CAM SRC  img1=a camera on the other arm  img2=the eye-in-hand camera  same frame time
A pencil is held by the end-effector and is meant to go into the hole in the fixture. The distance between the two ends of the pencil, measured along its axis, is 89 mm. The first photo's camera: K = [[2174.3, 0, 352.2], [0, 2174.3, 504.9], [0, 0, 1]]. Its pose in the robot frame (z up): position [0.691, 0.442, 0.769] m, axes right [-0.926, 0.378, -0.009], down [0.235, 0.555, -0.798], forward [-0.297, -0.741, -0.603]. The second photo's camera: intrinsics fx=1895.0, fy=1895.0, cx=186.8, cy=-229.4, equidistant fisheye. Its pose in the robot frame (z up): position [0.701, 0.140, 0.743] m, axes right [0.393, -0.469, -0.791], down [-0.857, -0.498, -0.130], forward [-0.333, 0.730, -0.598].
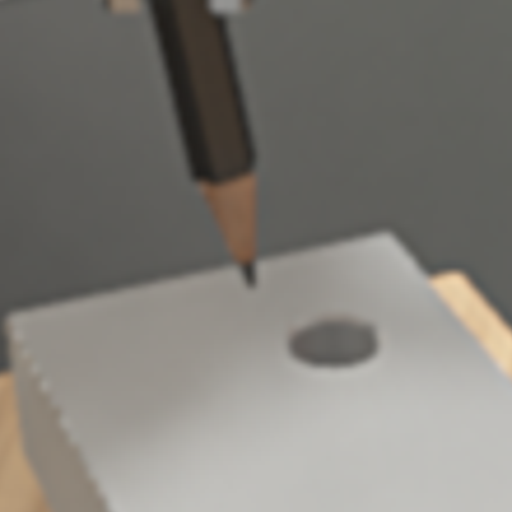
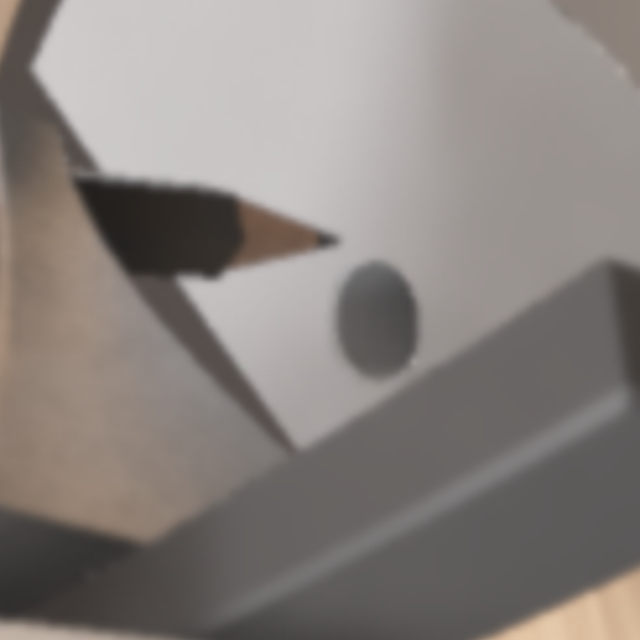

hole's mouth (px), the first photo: [333, 340]

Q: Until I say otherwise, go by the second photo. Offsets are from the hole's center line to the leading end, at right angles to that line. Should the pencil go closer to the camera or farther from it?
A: Farther

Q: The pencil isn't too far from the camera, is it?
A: No, it isn't.
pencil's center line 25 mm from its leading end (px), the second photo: [129, 224]
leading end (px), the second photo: [337, 241]
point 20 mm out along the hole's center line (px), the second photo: [201, 334]

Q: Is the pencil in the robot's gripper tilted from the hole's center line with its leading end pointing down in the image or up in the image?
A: down

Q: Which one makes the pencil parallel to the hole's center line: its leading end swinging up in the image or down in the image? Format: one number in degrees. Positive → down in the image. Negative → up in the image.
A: -3.8

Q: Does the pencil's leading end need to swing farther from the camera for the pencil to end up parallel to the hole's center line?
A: no

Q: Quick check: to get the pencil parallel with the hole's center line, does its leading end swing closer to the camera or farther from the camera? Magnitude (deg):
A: closer, 8.5 degrees
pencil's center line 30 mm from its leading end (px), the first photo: [198, 59]
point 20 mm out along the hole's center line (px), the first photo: [331, 199]
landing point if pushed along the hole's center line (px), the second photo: [422, 237]
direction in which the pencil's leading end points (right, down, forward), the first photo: [0.17, 0.79, 0.60]
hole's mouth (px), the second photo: [371, 321]
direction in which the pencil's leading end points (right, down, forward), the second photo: [0.69, 0.23, 0.68]
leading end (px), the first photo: [252, 286]
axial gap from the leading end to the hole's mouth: 10.4 mm

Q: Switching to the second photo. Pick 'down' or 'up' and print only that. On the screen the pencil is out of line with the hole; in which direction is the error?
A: up
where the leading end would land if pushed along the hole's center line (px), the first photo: [255, 358]

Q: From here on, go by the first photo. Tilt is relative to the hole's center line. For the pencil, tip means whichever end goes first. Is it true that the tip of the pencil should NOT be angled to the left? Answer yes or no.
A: no

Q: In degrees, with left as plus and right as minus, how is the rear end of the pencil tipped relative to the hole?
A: +9.3°
